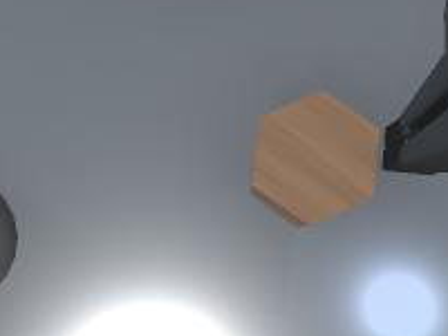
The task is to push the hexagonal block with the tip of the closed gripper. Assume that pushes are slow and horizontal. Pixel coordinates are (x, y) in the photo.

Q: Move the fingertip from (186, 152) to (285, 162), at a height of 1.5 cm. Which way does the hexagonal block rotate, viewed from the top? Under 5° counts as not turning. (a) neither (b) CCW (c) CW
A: a
